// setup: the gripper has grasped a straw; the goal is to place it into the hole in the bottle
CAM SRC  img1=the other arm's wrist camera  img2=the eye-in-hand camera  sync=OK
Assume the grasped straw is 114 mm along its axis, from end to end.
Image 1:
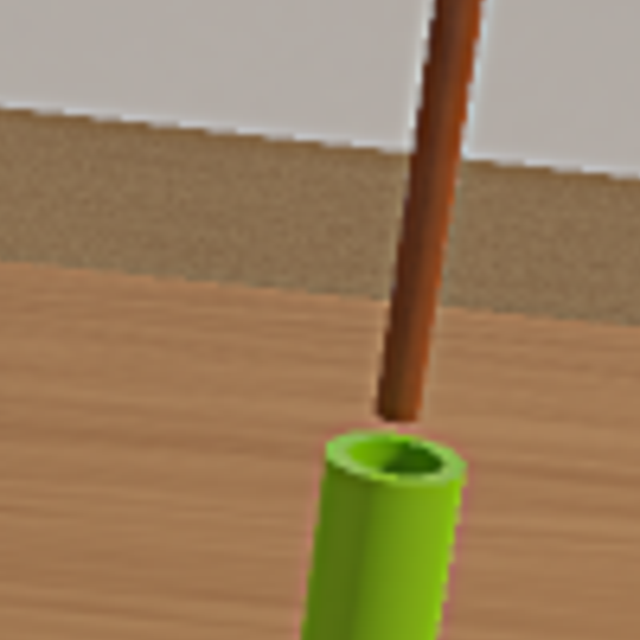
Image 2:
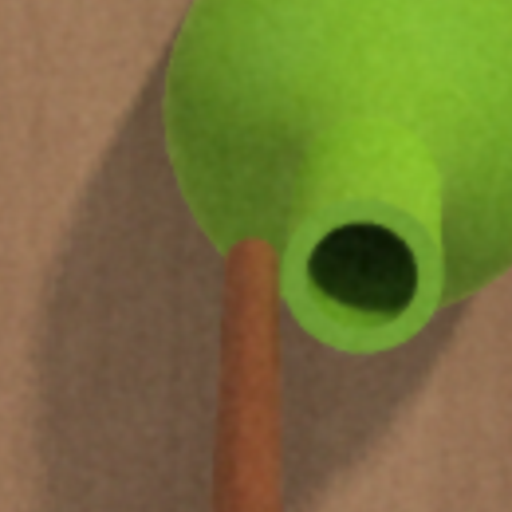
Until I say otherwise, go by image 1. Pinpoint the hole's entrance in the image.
(395, 457)
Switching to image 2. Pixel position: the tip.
(252, 264)
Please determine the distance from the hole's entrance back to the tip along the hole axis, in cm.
0.12
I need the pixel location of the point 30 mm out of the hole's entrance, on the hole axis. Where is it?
(354, 388)
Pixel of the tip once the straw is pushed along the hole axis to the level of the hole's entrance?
(253, 260)
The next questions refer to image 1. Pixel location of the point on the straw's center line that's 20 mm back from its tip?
(422, 241)
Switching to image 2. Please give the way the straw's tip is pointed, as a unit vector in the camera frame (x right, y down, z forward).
[0.03, -0.24, 0.97]
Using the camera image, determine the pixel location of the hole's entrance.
(362, 276)
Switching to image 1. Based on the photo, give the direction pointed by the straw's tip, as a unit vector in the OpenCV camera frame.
[-0.11, 0.87, 0.48]
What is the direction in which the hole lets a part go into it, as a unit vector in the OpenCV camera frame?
[-0.12, 0.90, 0.42]
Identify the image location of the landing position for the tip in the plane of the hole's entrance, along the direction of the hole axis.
(394, 425)
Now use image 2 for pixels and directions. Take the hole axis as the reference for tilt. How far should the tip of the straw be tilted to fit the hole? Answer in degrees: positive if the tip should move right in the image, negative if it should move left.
+3.3°
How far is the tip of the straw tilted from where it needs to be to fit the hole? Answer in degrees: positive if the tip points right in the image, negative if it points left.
-3.3°
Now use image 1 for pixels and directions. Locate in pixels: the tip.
(396, 414)
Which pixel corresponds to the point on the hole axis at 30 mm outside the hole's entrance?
(438, 177)
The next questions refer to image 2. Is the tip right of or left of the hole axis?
Left
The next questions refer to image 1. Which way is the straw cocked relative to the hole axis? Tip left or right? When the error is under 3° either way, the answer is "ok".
ok
